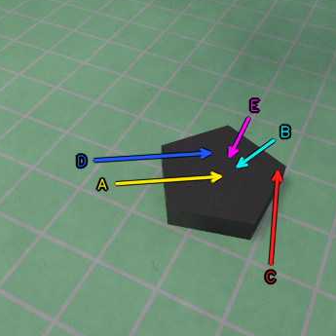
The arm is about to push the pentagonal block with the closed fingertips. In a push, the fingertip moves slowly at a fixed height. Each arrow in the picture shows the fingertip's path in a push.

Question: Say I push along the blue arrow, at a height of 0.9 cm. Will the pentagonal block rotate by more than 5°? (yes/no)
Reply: yes
